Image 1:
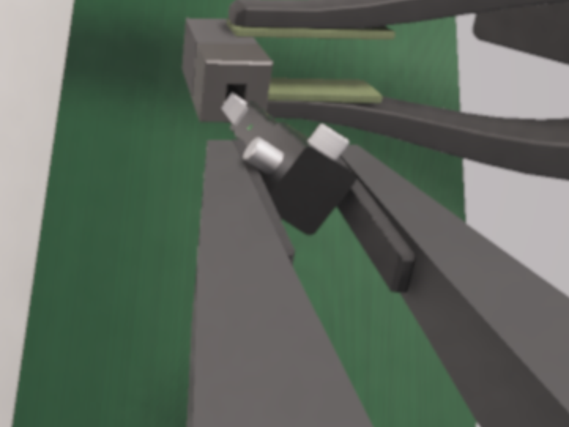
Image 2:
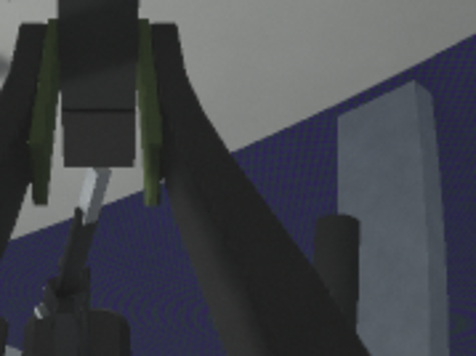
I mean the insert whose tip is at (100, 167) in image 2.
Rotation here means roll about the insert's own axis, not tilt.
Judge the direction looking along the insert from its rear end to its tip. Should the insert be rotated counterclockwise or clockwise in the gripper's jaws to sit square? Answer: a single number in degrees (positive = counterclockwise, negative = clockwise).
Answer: 31
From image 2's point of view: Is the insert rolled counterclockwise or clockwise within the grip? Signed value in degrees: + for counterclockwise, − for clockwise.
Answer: 31
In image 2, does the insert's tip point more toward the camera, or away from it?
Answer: toward
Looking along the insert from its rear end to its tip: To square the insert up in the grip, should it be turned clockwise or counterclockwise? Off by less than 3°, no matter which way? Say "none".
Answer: counterclockwise
